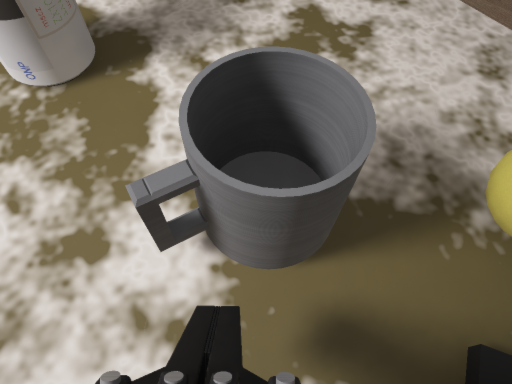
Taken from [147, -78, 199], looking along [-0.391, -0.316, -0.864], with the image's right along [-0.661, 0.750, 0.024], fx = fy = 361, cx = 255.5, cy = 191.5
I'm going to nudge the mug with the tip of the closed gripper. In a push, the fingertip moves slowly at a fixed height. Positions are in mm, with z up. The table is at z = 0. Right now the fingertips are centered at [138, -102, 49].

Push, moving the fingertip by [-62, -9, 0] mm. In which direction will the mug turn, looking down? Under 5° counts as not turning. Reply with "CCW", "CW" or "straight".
CCW

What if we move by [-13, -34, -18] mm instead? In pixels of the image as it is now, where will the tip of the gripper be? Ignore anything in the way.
[189, 267]

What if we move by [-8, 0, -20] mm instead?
[233, 326]

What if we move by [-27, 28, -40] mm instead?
[303, 343]
